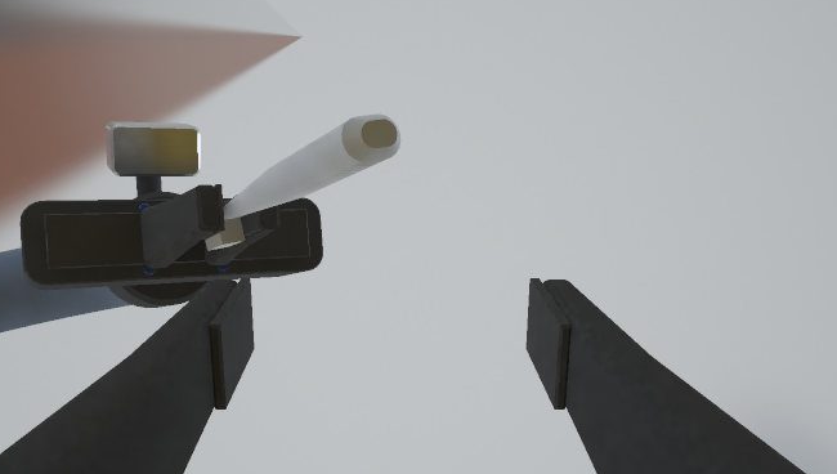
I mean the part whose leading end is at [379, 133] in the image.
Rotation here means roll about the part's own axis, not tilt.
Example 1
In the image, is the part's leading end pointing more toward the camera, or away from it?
Toward
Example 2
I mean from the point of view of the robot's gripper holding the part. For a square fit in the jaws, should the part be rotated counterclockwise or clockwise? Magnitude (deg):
9 degrees counterclockwise
